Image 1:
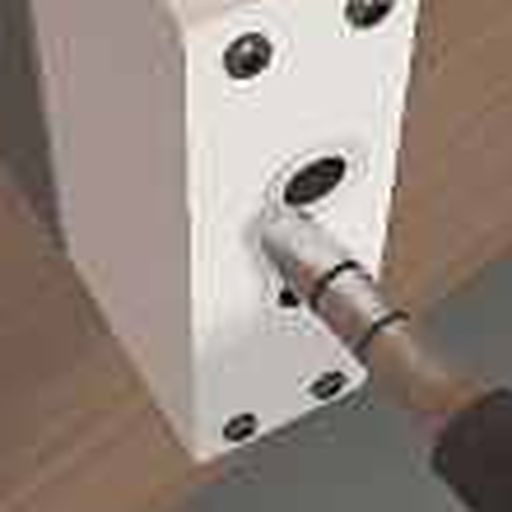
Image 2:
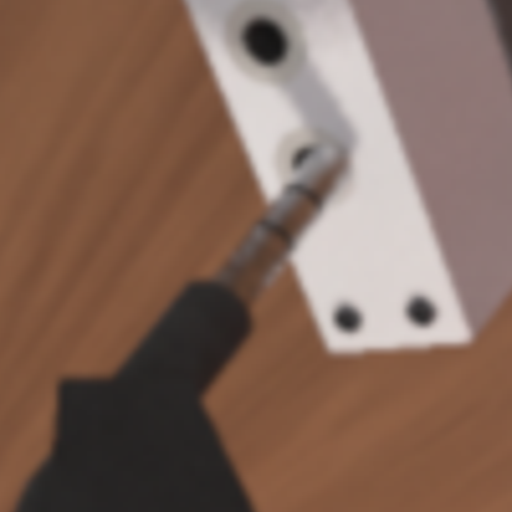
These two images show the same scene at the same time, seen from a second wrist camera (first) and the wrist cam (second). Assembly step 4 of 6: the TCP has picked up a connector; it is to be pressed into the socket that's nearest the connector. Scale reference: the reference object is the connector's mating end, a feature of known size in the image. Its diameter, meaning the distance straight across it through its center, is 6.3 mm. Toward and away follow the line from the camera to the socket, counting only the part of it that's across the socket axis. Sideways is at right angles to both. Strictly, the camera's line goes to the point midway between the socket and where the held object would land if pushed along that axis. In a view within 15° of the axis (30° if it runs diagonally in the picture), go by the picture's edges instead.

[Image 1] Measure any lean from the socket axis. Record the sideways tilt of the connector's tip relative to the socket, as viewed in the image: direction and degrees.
Left, 9°
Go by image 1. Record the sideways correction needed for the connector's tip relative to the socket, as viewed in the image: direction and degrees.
Right, 9°
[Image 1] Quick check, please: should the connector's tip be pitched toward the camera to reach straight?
Yes
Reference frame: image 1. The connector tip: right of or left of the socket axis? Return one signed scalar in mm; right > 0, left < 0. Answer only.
-5.4
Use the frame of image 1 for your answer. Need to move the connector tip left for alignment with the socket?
No
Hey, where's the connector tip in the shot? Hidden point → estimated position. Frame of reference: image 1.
(281, 230)
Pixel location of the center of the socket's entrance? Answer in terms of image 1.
(314, 181)
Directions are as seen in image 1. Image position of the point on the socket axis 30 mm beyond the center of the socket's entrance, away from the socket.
(478, 423)
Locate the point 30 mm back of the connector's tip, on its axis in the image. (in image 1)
(475, 432)
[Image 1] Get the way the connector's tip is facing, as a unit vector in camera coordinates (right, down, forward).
[-0.62, -0.67, 0.40]
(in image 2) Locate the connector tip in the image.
(334, 161)
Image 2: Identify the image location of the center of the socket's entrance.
(314, 168)
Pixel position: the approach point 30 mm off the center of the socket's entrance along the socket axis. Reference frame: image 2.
(201, 277)
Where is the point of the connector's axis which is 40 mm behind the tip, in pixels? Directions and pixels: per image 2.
(175, 364)
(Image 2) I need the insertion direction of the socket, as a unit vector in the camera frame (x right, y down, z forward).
[0.61, -0.56, 0.56]
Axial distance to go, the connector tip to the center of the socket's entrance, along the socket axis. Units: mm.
2.7 mm
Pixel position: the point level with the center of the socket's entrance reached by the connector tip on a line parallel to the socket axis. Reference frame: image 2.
(343, 152)
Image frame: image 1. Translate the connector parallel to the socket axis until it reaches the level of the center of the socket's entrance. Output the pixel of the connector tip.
(267, 210)
